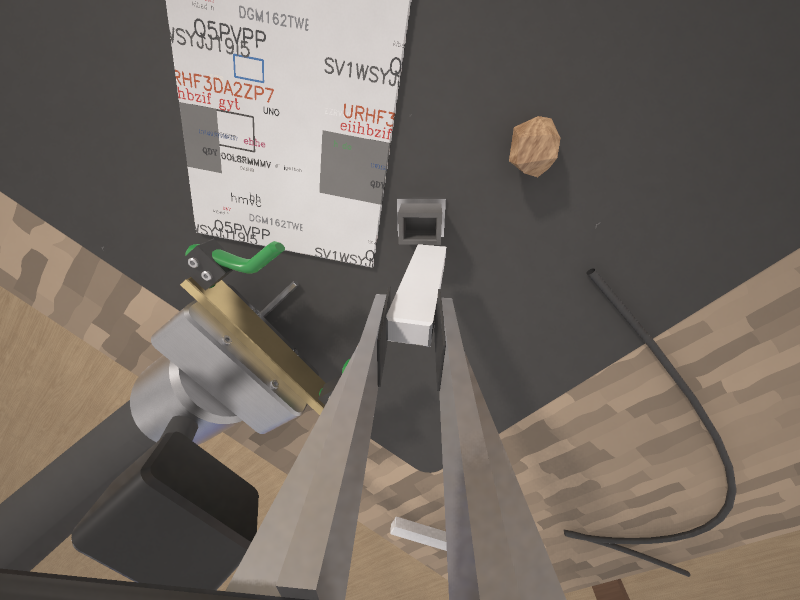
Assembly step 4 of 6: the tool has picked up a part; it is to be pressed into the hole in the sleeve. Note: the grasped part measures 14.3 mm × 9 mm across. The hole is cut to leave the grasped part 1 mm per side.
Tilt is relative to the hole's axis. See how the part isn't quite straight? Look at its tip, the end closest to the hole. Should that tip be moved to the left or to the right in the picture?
Left
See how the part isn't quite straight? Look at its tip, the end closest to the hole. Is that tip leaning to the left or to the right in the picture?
Right
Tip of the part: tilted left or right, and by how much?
Right by 5.9°
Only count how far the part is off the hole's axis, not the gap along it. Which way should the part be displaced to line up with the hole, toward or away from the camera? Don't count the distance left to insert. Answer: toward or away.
toward
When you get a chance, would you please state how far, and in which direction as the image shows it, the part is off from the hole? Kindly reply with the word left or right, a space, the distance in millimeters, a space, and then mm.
right 6.4 mm
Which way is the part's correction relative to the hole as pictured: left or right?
Left
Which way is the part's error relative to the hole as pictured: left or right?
Right
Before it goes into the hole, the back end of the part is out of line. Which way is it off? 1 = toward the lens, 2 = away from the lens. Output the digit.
1
